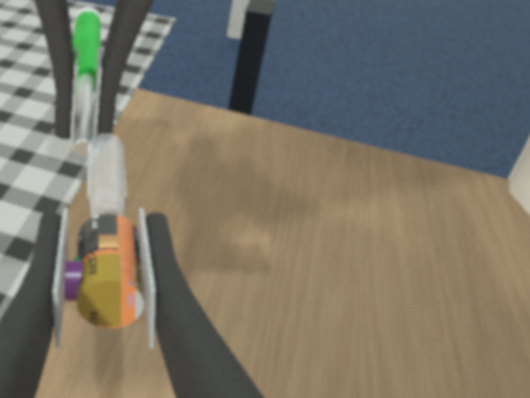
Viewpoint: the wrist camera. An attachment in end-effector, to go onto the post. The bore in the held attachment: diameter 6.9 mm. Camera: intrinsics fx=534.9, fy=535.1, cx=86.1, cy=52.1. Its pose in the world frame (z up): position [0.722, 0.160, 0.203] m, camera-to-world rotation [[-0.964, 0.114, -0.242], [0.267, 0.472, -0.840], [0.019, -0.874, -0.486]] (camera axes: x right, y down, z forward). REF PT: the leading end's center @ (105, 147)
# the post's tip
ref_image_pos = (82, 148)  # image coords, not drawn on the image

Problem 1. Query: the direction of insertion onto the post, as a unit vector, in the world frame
[-0.28, -0.96, -0.07]
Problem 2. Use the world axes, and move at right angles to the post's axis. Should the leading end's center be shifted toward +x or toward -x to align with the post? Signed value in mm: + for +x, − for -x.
+6.9
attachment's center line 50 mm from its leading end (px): (109, 279)
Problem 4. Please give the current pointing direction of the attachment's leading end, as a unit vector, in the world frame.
[-0.28, -0.96, -0.07]
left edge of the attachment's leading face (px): (88, 147)
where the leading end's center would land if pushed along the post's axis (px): (105, 141)
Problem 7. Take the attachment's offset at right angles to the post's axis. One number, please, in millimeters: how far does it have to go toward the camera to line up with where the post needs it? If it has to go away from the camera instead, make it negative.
-2.7 mm
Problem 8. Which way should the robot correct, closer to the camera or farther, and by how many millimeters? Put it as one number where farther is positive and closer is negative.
+2.7 mm
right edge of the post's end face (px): (91, 148)
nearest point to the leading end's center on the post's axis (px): (82, 154)
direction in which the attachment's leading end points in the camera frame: [0.02, -0.42, 0.91]
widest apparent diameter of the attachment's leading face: 35 px
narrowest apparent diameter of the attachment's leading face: 29 px
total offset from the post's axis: 7.6 mm
